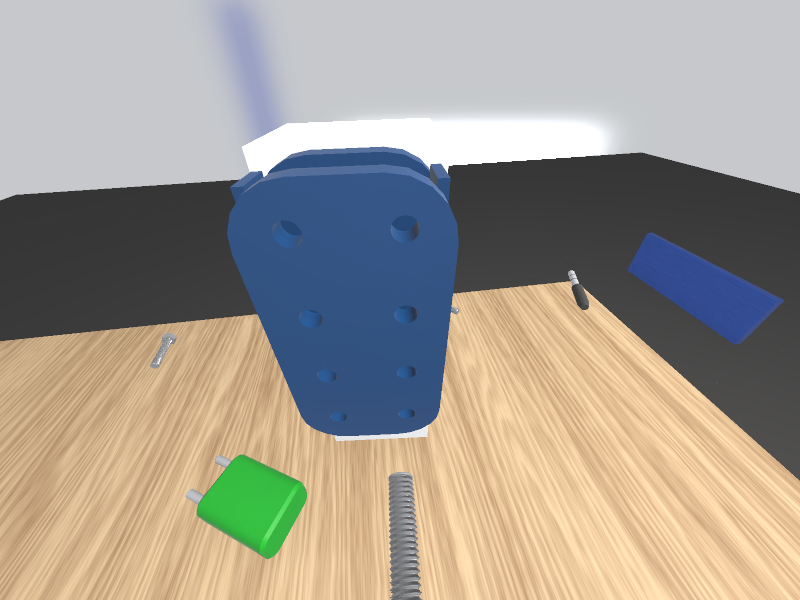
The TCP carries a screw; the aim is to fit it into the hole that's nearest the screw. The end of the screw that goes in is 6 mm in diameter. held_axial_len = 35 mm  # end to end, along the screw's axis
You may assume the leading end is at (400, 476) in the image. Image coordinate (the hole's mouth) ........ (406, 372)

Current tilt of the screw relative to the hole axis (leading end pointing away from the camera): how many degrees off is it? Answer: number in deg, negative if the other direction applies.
0

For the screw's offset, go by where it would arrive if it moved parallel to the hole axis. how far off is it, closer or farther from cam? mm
closer, 7.3 mm
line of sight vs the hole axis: 51 degrees
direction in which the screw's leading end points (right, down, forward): [-0.03, -0.62, 0.78]
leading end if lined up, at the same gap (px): (415, 487)
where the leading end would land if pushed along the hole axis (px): (395, 359)
